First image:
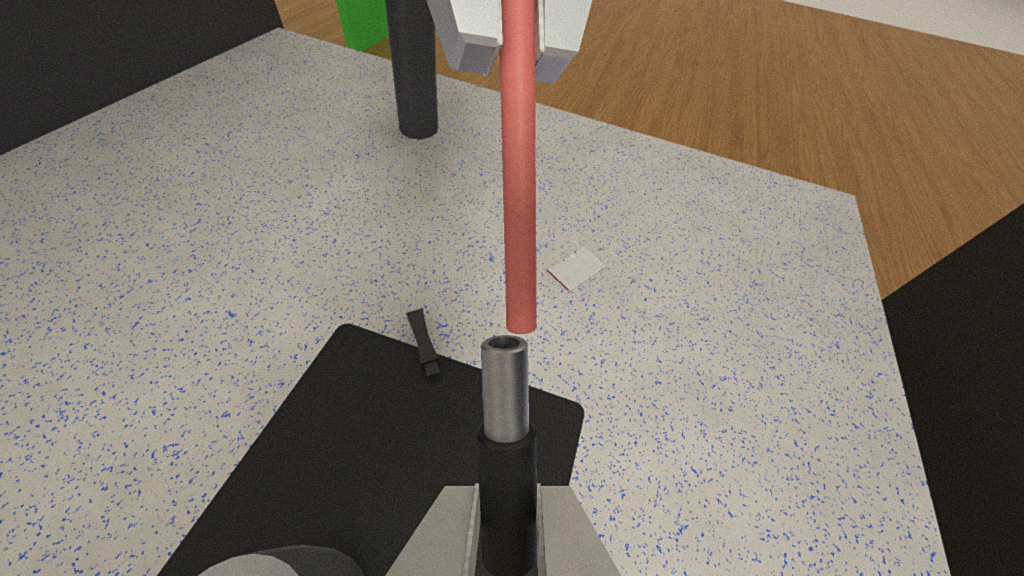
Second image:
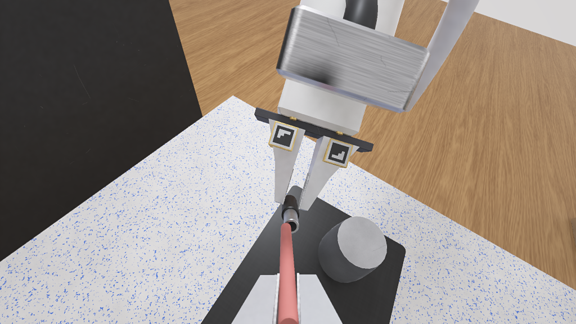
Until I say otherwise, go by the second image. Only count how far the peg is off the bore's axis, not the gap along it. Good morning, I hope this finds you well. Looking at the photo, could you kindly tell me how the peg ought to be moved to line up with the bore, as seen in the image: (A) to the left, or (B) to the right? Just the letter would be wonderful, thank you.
B
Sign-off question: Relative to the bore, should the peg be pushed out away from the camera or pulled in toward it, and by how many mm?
Out away from the camera, 1 mm
